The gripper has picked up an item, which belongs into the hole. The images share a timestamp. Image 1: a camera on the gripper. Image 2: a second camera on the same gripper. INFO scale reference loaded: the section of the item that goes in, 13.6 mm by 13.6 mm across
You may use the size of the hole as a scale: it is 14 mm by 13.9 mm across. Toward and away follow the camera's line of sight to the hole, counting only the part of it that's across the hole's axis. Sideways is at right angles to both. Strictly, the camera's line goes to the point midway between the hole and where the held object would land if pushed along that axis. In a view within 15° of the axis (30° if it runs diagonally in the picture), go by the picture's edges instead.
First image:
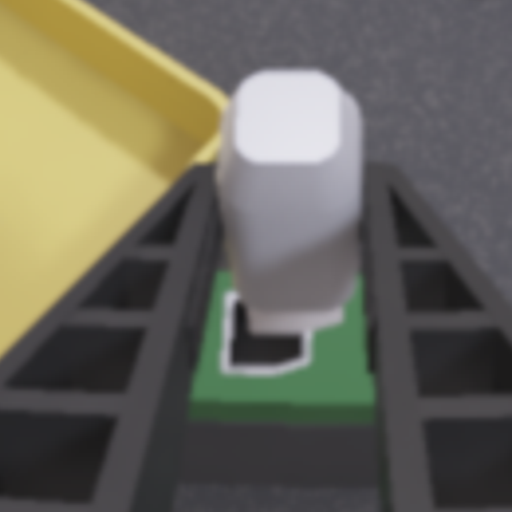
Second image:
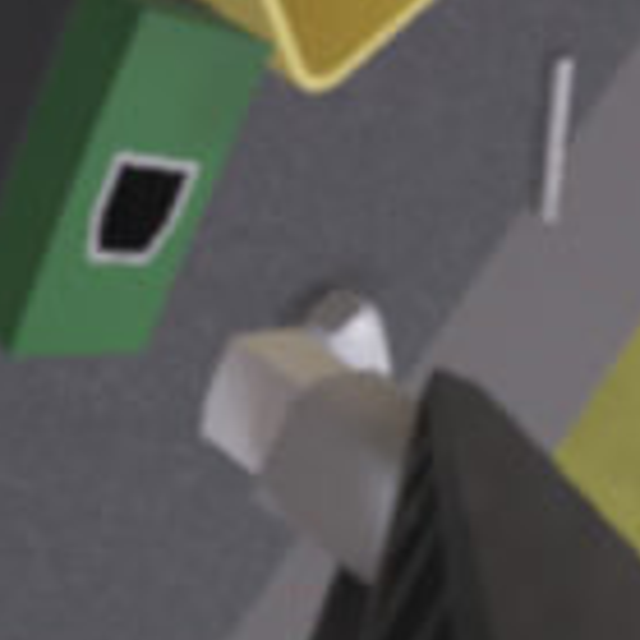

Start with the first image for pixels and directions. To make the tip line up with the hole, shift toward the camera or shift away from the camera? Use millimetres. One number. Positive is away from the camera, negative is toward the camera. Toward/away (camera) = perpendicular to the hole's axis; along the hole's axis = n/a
+7.1
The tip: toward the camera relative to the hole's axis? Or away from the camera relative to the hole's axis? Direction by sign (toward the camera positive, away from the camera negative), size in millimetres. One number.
+7.1
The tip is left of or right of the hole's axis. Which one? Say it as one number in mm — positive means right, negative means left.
+5.7
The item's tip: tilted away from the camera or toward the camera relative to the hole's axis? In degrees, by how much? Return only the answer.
Toward, 6°
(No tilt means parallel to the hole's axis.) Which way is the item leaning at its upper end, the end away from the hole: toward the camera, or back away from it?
Back away from it
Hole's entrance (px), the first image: (267, 333)
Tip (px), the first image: (297, 294)
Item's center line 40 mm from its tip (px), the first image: (289, 132)
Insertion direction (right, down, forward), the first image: [0.00, 0.56, 0.83]
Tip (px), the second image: (243, 379)
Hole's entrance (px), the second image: (138, 210)
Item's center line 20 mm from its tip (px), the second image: (369, 469)
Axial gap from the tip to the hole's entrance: 33.0 mm
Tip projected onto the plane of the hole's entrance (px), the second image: (88, 250)
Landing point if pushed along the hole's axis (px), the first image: (301, 366)
